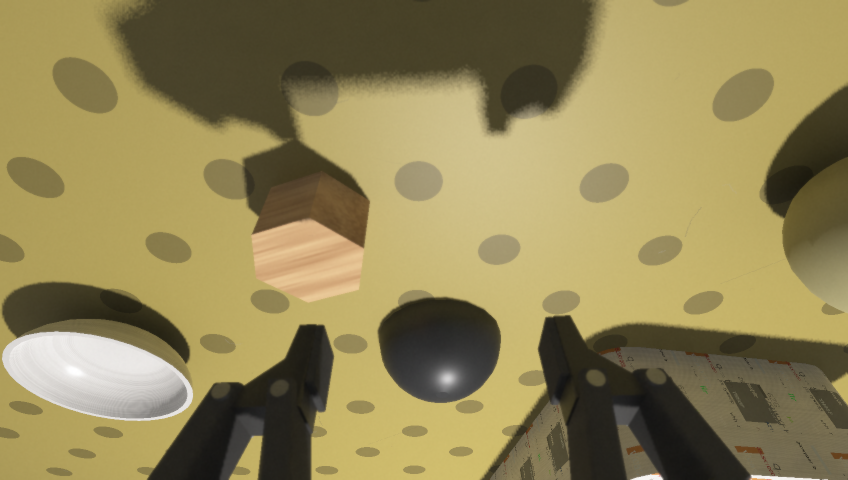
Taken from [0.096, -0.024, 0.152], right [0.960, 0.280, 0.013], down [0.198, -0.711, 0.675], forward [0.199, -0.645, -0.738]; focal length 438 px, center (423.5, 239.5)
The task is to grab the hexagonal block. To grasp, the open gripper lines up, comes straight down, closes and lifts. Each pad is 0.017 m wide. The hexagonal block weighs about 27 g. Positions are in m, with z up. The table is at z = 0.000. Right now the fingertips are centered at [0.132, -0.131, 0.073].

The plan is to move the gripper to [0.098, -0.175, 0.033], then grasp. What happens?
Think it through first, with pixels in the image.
Open fingertips: [247, 307] and [400, 301]
Their height above the table: 0.033 m
Way in: clear.
Between the pads: nothing. They close 0.003 m short of it.
Answer: The fingers miss it, and close on air.

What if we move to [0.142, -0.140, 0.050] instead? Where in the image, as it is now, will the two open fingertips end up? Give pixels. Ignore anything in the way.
[361, 306] and [540, 299]

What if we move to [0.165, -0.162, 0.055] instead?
[407, 357] and [570, 352]
